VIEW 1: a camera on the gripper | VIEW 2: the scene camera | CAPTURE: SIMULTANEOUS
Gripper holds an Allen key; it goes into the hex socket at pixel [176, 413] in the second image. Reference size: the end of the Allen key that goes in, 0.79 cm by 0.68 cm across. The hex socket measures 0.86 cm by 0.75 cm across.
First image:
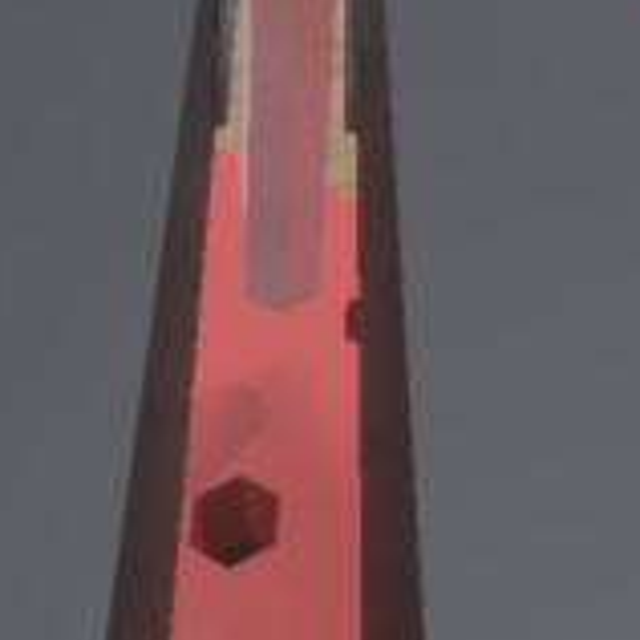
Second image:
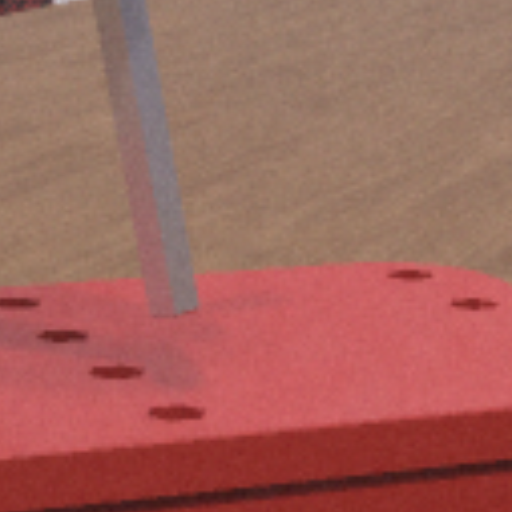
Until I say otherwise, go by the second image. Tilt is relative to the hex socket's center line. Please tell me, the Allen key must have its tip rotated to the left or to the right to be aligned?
To the left.
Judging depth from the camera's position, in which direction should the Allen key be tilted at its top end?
Away from the camera's position
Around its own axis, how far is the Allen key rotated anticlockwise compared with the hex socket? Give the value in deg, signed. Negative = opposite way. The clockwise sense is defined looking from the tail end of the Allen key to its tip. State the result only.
12
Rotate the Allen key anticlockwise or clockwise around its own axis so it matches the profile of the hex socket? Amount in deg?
12° clockwise
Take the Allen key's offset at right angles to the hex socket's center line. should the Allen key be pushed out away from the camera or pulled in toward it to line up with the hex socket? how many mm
pulled in toward the camera, 10.7 mm
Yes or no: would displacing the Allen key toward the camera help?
Yes
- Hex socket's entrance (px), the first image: (383, 318)
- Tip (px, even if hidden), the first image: (279, 280)
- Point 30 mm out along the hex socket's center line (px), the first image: (352, 55)
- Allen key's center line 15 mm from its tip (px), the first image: (284, 155)
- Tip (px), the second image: (174, 311)
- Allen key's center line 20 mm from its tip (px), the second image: (149, 168)
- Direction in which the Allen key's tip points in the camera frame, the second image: [0.13, 0.93, 0.36]
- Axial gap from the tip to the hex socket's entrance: 11.6 mm
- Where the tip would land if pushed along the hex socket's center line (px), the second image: (175, 393)
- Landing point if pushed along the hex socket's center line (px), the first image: (293, 380)
